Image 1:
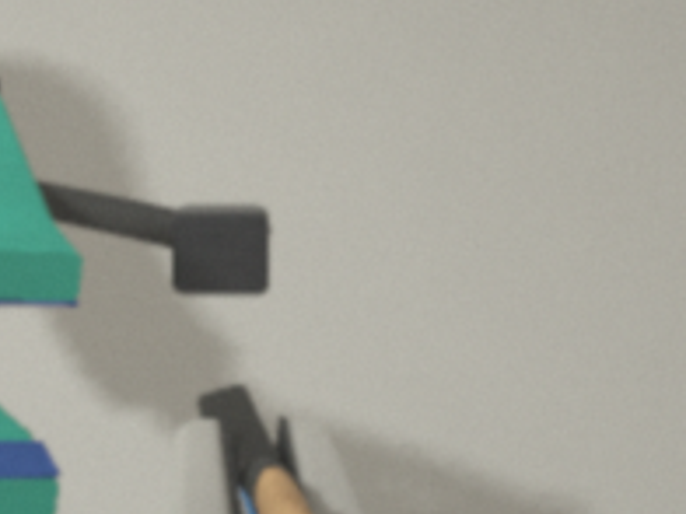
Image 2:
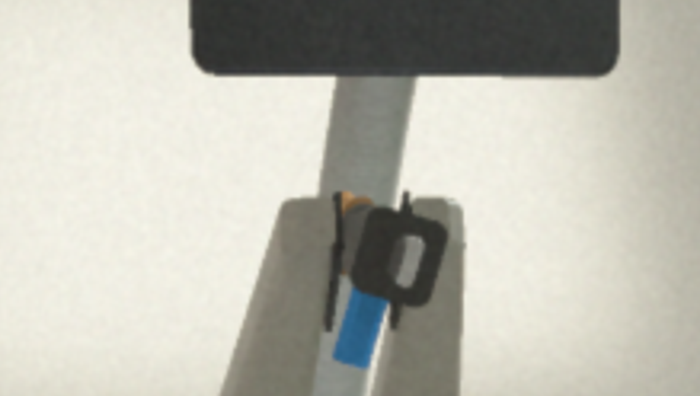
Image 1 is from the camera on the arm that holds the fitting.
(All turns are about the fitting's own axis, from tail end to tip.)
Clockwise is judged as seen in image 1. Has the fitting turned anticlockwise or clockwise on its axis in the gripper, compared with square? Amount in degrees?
17° anticlockwise

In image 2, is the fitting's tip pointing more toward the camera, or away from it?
toward

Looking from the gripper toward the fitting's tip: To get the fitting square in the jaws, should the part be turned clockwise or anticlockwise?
clockwise

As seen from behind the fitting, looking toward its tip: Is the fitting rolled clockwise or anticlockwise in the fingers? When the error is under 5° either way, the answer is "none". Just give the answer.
anticlockwise

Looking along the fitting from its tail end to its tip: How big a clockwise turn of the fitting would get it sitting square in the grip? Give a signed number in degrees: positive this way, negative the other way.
17
